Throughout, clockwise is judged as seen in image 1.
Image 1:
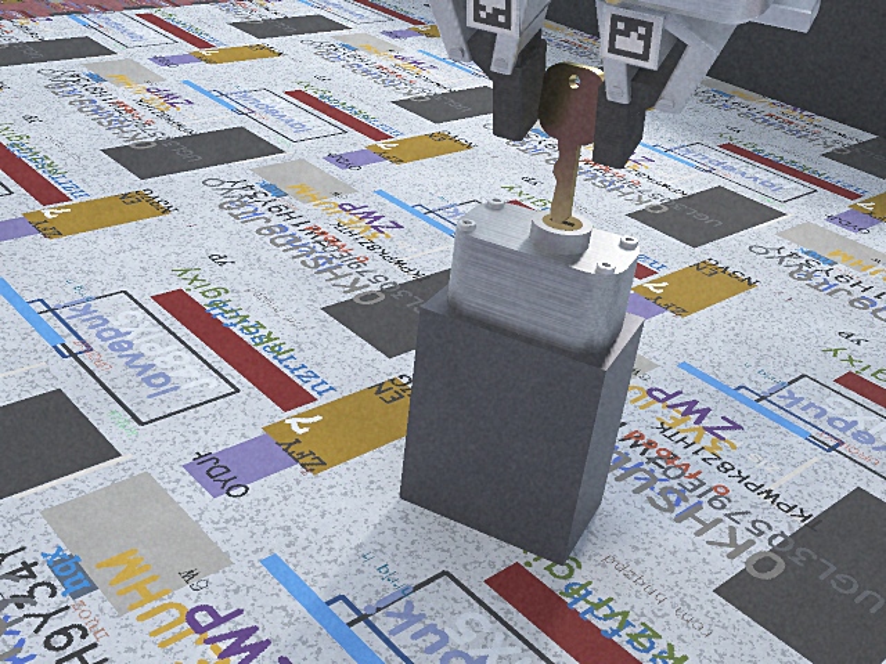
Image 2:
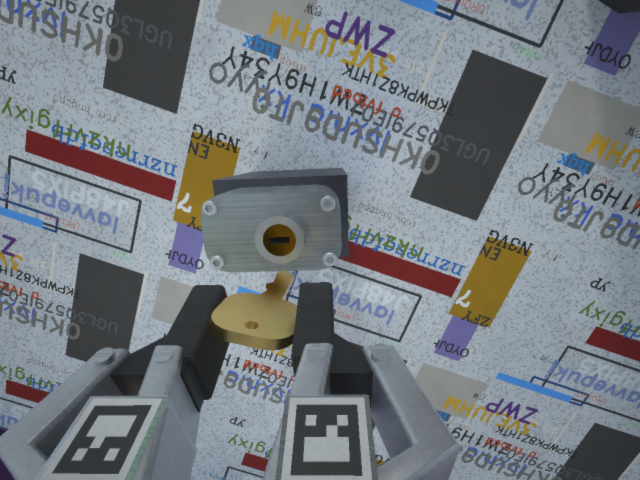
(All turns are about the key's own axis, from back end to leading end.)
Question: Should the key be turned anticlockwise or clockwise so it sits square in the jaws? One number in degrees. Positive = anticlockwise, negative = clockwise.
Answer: 13

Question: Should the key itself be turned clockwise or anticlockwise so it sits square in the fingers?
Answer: Anticlockwise
